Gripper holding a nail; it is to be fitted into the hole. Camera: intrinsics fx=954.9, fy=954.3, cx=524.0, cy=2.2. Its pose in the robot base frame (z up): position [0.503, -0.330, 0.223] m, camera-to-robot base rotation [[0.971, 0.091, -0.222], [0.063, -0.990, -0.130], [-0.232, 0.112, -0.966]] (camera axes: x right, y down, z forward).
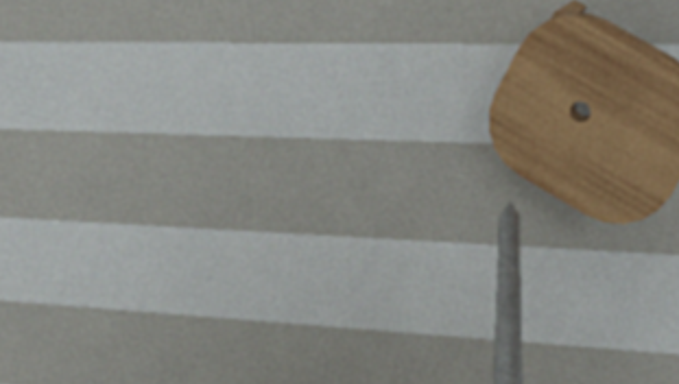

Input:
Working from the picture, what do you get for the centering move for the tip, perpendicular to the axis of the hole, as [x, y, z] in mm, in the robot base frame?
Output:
[0.8, 1.5, 0.0]

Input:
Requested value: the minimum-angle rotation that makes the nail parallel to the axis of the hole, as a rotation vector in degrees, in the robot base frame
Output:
[-7, -14, 0]

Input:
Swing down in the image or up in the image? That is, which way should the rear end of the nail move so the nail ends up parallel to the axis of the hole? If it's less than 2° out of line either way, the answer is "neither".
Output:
Up

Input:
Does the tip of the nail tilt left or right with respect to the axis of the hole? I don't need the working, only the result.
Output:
Left

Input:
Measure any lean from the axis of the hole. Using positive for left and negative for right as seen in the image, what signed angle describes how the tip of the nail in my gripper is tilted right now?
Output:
13.9°

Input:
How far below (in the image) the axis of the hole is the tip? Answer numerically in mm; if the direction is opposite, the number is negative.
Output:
1.4

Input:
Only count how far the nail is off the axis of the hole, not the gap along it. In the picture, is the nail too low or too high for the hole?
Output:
It's too low in the picture.

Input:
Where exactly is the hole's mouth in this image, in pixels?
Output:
(580, 111)

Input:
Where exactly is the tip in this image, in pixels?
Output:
(509, 203)

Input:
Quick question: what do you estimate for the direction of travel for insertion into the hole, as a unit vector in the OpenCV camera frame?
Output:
[0.23, -0.11, 0.97]

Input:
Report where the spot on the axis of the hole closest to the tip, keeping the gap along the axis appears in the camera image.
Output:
(516, 193)

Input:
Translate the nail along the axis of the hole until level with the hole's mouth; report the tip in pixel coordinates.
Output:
(575, 119)
